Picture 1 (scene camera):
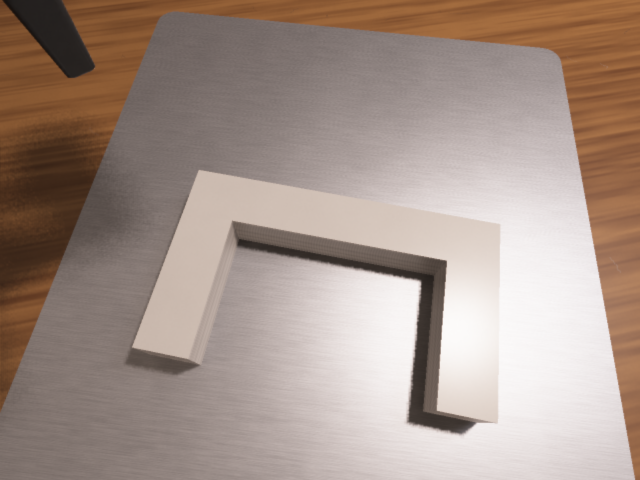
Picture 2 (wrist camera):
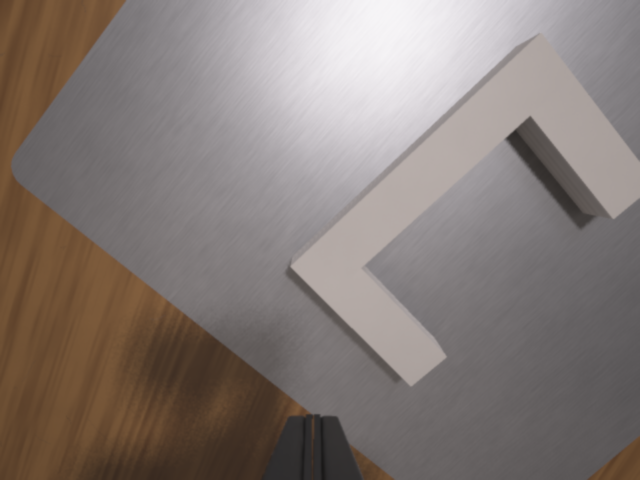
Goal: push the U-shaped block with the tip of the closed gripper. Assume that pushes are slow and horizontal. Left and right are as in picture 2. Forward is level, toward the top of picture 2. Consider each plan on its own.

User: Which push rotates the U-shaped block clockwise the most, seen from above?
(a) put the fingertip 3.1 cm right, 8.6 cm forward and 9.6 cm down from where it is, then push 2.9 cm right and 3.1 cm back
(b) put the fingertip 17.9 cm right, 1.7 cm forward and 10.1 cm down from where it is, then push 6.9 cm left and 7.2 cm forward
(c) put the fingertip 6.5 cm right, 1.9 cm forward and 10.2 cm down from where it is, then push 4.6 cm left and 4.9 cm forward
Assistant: (c)
